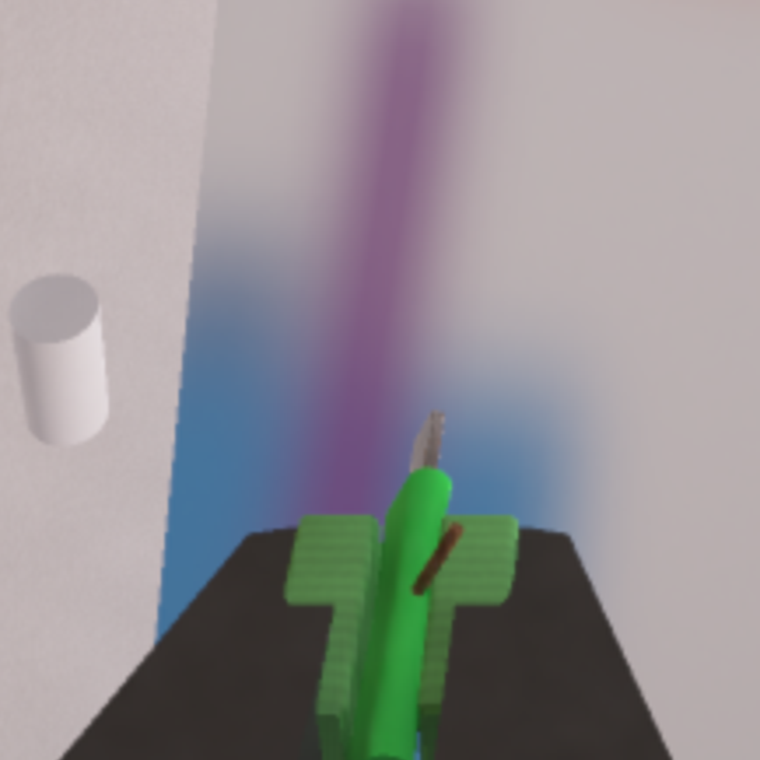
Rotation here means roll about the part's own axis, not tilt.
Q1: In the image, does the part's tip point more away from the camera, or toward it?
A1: away
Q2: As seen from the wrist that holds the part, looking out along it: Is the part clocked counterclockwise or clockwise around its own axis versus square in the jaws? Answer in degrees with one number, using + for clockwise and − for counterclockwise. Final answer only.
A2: 26
